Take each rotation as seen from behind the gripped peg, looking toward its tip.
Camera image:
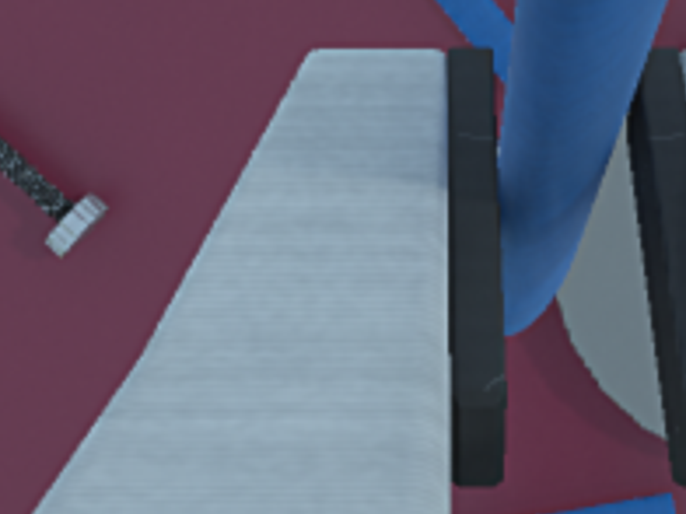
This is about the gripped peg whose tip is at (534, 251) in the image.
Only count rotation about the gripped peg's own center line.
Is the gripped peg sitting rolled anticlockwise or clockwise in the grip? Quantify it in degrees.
clockwise, 26.1 deg
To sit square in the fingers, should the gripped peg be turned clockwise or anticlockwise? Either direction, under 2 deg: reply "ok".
anticlockwise
